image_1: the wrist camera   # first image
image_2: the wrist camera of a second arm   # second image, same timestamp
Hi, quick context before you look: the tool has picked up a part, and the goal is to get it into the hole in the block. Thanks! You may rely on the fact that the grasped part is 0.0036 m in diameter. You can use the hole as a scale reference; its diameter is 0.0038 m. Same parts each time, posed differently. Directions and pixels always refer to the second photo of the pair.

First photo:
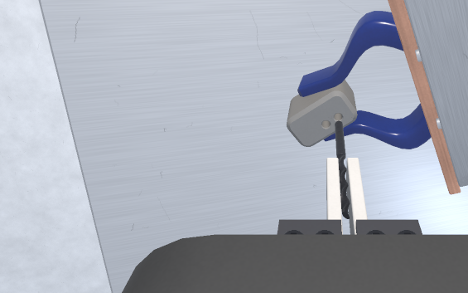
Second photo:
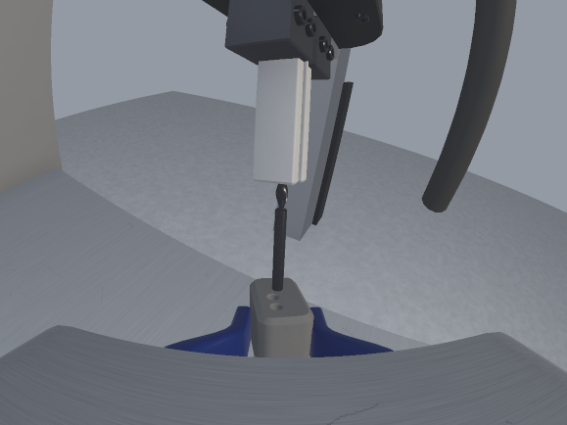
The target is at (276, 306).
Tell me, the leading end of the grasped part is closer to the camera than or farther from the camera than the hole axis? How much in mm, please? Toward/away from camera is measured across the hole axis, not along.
0 mm
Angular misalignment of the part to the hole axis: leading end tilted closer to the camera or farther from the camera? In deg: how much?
0°
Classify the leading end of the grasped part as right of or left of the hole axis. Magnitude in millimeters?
0 mm
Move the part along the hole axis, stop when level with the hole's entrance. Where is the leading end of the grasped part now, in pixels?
(276, 306)

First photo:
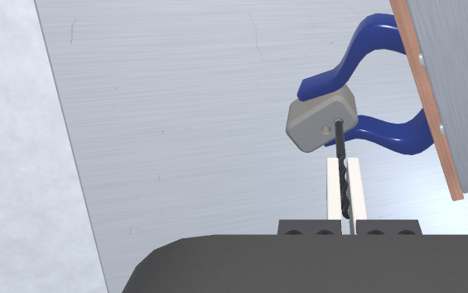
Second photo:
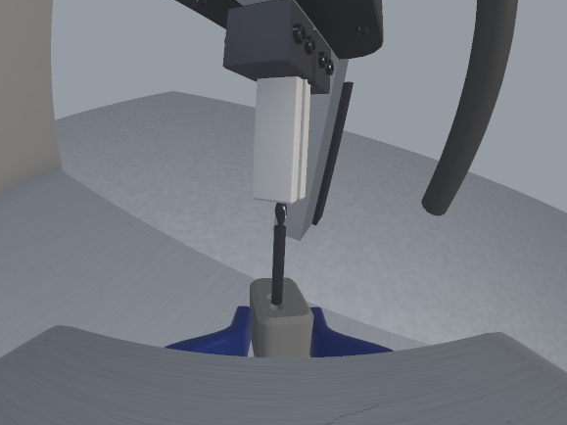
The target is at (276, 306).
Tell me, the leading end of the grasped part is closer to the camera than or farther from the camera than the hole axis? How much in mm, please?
0 mm
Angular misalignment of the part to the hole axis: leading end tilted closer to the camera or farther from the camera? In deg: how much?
0°
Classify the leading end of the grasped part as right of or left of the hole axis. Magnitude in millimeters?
0 mm
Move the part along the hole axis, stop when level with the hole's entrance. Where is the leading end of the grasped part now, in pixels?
(276, 306)

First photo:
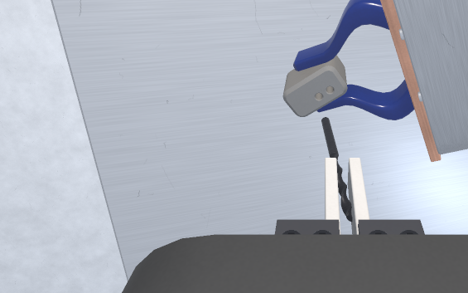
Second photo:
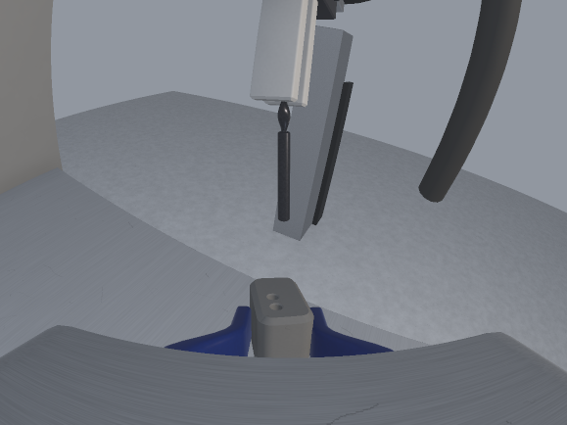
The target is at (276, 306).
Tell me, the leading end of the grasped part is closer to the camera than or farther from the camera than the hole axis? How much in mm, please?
Farther, 2 mm
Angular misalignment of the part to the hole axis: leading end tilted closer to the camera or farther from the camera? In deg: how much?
Farther, 7°
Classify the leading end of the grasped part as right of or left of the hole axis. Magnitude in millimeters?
Right, 1 mm
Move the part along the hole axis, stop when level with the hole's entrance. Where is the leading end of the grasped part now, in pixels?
(279, 303)

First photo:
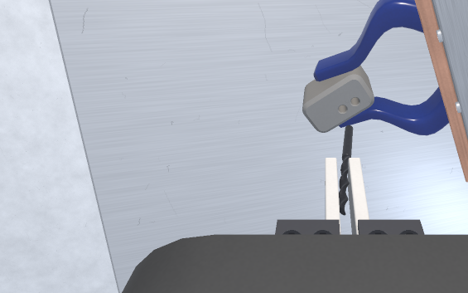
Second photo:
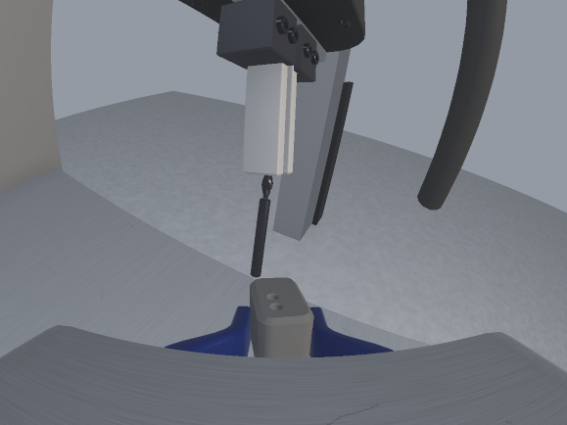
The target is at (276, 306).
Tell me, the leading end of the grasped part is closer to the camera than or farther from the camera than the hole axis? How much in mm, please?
Farther, 7 mm
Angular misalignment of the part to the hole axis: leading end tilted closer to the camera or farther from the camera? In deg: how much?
Closer, 4°
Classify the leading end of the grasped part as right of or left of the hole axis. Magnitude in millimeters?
Left, 7 mm
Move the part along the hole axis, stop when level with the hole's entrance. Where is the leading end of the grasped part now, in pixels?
(255, 296)
